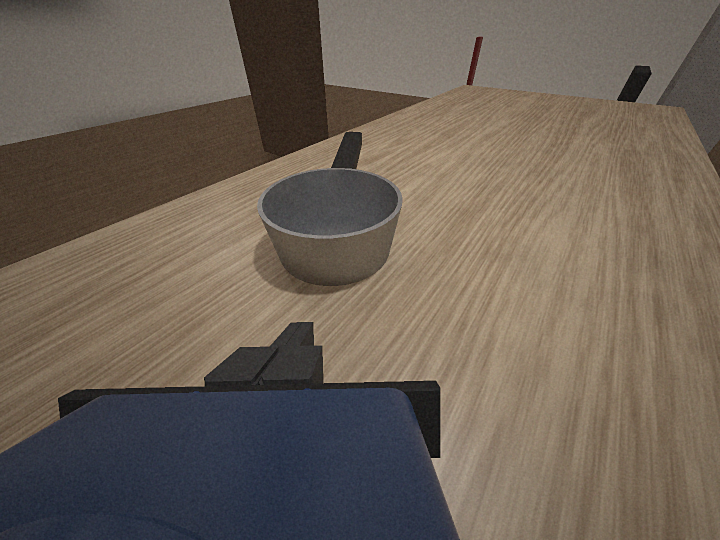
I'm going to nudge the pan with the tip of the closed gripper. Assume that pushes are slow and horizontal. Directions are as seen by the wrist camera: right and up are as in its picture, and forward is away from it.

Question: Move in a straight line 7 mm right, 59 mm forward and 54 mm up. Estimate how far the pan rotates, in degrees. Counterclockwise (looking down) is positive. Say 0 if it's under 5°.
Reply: 0
